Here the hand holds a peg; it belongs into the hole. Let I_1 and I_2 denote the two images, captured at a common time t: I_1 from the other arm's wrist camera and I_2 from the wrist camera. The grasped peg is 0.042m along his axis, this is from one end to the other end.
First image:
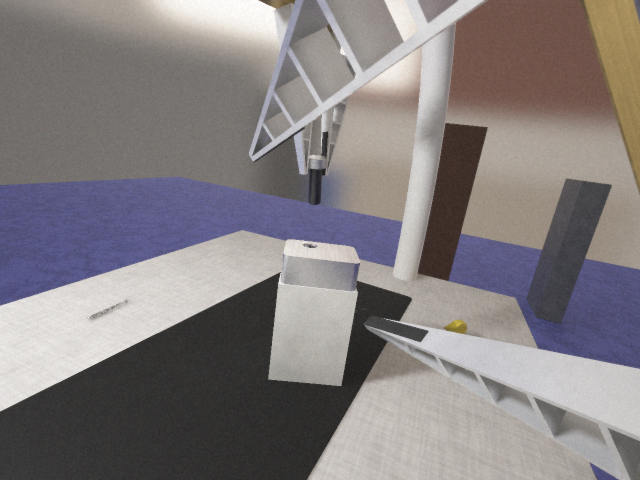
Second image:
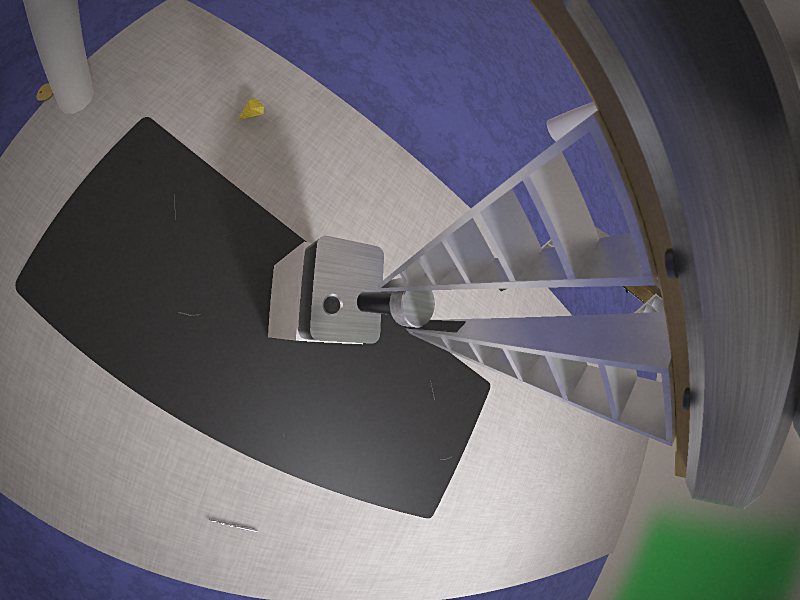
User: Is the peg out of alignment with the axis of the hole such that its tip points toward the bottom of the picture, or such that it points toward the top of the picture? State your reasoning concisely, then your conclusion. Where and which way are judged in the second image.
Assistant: Tip at x=364, y=301
30 mm back along its center line: x=401, y=303
If it were straight, that would be at x=395, y=296
The difference has a component of 7.5 px toward the bottom of the picture
At about 2.16 px/mm, that's 7.5 / 2.16 = 3.5 mm
Its tail end leans asin(3.5 / 30) = 7° that way, so its tip points toward the top of the picture
Answer: up
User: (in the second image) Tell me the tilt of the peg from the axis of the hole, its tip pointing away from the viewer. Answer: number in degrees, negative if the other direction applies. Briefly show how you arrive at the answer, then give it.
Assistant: Tip at x=364, y=301
30 mm back along its center line: x=401, y=303
If it were straight, that would be at x=395, y=296
The difference has a component of 5.5 px away from the viewer
At about 1.79 px/mm, that's 5.5 / 1.79 = 3.1 mm
Its tail end leans asin(3.1 / 30) = 6° that way, so its tip points toward the viewer
Answer: -6
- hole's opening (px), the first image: x=310, y=245
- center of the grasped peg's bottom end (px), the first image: x=314, y=203
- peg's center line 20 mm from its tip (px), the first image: x=315, y=182
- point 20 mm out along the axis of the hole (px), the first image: x=312, y=225
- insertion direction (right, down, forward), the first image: [-0.13, 0.95, 0.27]
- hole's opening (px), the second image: x=332, y=304
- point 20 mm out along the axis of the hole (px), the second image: x=345, y=302
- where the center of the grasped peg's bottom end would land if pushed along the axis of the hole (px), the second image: x=334, y=306
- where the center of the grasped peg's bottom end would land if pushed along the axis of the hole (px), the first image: x=309, y=245
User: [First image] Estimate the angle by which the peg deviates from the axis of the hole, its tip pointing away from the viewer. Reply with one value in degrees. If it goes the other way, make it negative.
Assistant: 8
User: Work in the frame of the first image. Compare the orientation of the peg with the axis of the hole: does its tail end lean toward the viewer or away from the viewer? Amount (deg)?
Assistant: 8 degrees toward
